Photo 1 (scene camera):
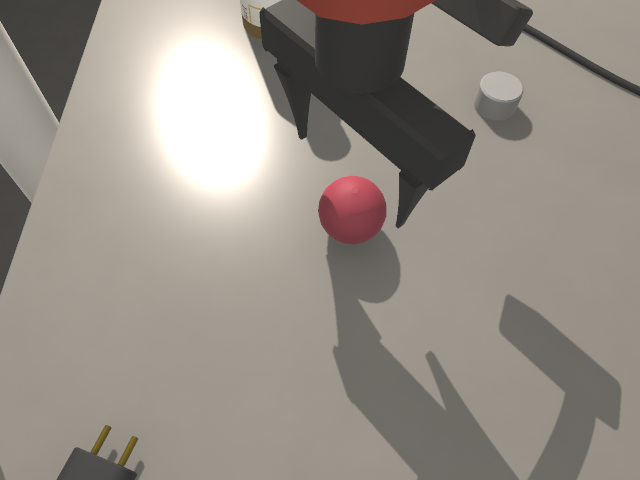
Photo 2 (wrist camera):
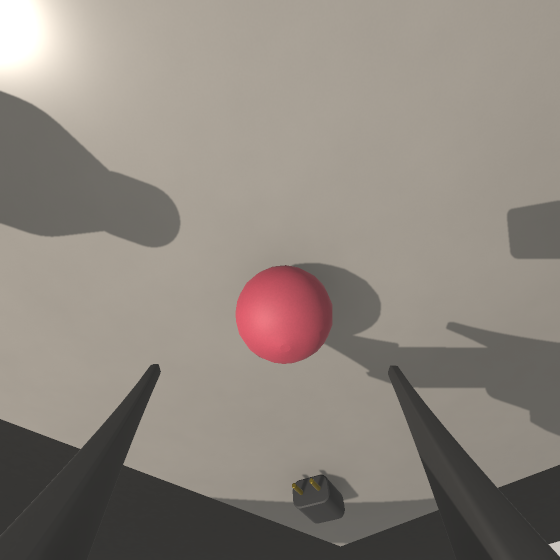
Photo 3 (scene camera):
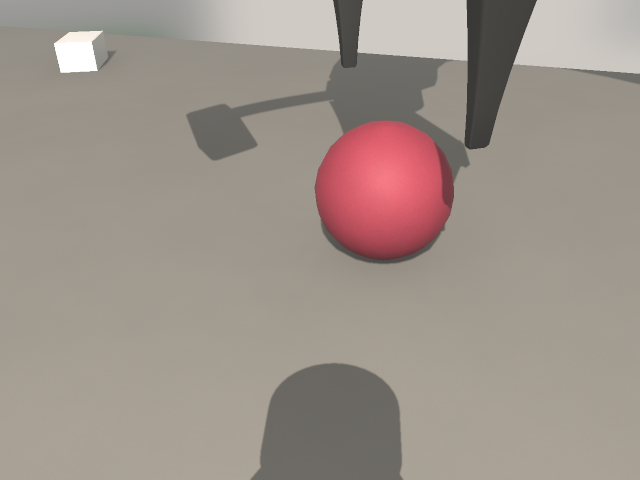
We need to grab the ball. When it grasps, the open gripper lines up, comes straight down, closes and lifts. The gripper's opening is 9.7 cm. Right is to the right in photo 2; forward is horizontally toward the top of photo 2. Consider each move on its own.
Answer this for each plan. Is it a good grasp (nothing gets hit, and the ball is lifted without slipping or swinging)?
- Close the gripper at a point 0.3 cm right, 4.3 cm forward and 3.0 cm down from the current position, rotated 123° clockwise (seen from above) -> No
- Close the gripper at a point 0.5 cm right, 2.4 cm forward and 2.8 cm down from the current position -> No
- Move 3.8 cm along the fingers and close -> Yes
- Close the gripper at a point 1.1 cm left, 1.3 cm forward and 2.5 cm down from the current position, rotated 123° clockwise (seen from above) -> No
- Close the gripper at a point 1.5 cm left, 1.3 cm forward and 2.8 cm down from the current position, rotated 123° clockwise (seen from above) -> No
